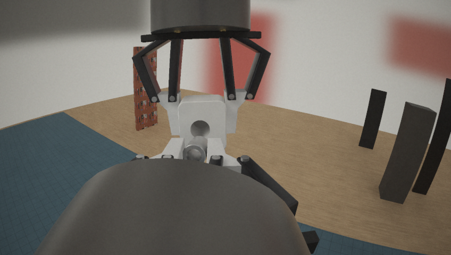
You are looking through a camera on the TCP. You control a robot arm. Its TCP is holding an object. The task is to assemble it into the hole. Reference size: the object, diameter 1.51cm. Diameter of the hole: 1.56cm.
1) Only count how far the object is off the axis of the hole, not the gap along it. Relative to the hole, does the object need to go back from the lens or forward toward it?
Forward toward the lens, 5.9 mm.

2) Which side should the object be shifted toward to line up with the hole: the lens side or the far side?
the lens side

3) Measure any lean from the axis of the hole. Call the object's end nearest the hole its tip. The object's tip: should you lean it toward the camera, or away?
toward

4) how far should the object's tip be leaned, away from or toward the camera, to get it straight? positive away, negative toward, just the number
-6°

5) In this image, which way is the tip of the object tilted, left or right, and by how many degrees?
Right, 8 degrees

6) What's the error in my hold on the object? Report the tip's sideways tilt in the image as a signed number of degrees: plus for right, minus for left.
8°

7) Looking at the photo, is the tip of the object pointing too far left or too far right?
It's pointing too far right.
